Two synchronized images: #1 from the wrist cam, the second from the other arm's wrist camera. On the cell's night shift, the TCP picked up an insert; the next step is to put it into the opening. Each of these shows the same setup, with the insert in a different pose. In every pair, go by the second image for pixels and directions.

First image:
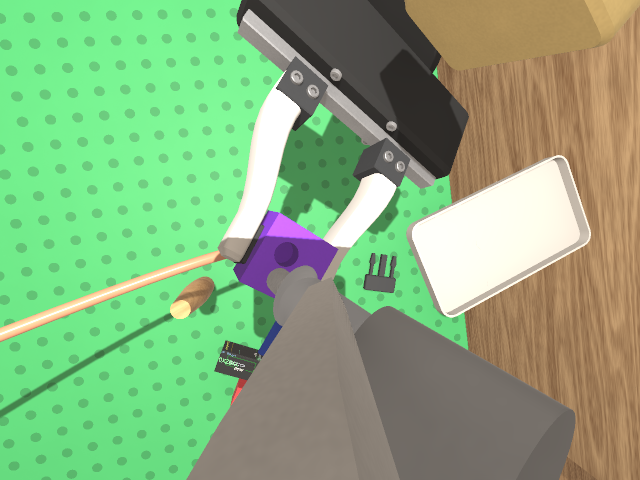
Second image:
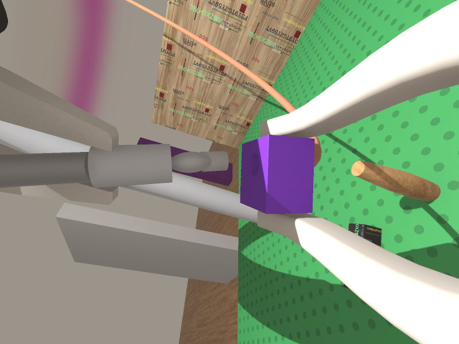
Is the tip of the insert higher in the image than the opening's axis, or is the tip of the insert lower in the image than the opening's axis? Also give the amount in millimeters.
Higher, 1 mm
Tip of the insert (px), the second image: (226, 160)
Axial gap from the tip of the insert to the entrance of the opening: 9 mm

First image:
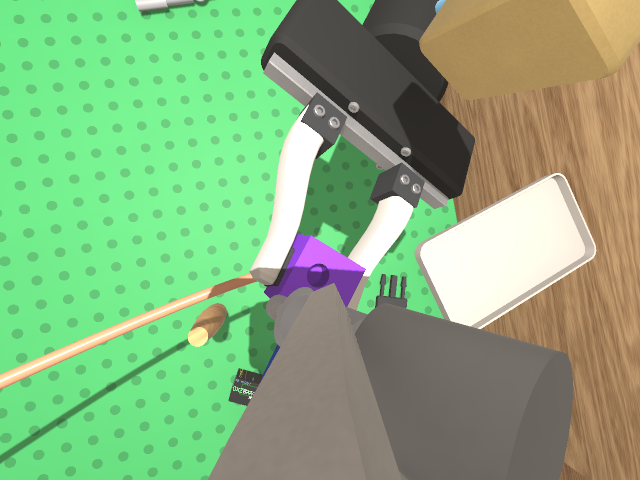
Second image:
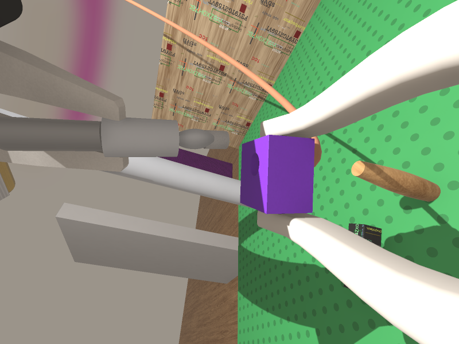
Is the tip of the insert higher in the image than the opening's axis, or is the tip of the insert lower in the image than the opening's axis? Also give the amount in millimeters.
Higher, 9 mm
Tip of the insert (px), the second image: (226, 140)
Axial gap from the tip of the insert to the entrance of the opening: 7 mm

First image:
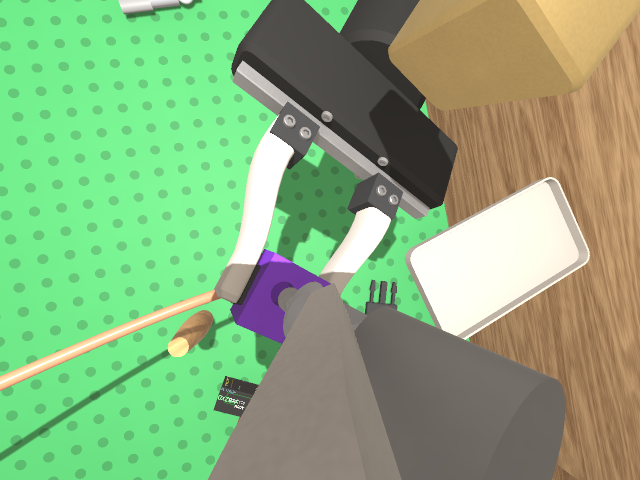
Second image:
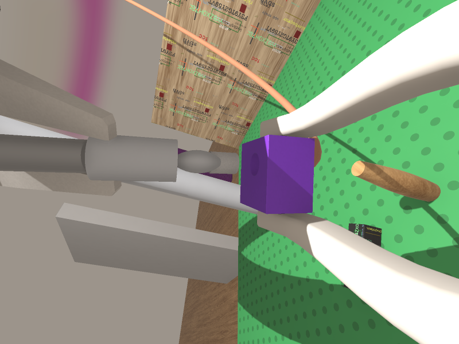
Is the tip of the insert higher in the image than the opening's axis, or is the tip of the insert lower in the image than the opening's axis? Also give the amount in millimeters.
0 mm
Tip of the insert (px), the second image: (235, 163)
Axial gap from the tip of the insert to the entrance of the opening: 7 mm

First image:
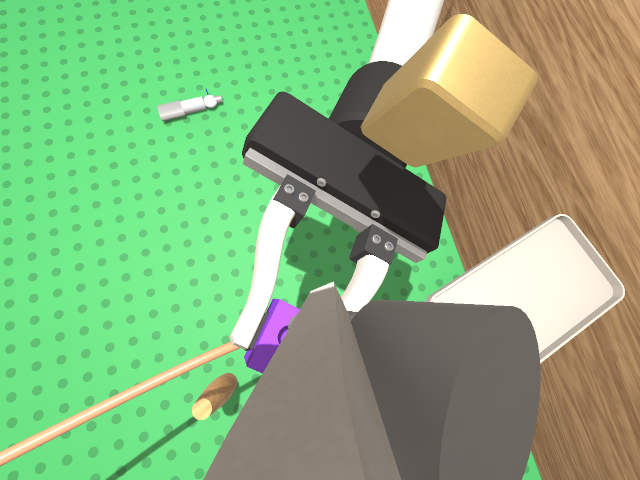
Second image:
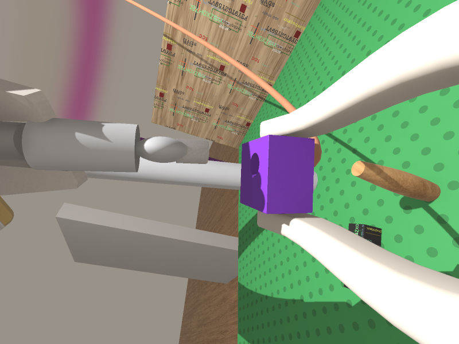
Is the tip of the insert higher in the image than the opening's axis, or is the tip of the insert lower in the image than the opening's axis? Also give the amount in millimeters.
Higher, 3 mm
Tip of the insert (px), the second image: (206, 152)
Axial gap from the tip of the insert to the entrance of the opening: 20 mm

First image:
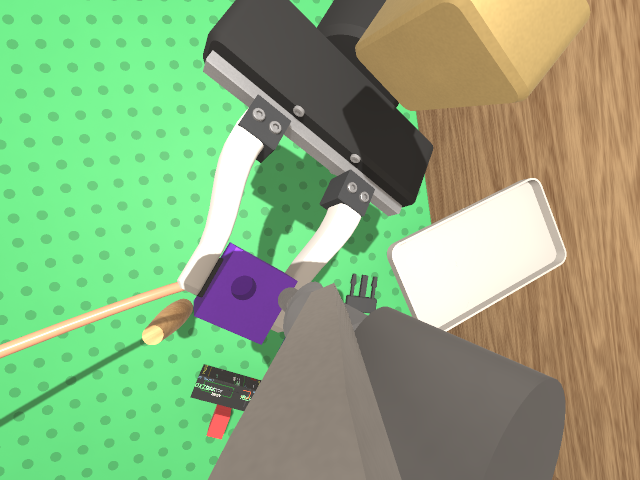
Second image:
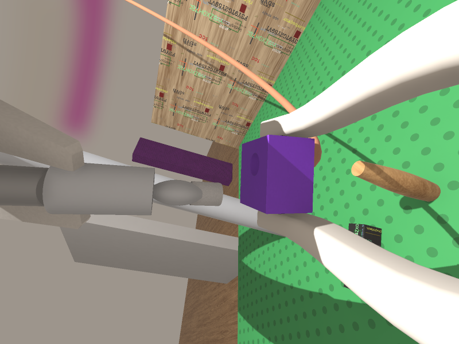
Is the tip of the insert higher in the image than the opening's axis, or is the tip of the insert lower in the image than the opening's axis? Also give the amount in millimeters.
Lower, 11 mm
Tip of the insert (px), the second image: (219, 194)
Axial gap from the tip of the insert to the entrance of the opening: 15 mm

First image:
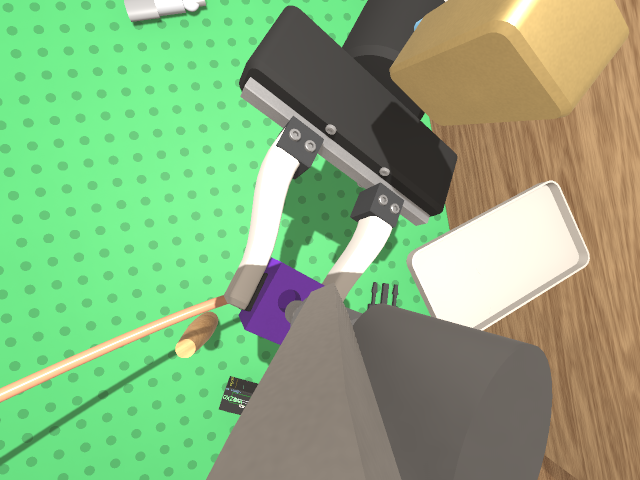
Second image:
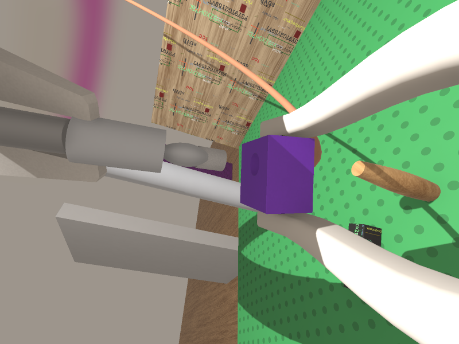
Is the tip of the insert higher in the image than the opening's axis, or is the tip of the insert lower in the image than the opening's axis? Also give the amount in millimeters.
Higher, 1 mm
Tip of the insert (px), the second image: (223, 160)
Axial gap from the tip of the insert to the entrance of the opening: 12 mm
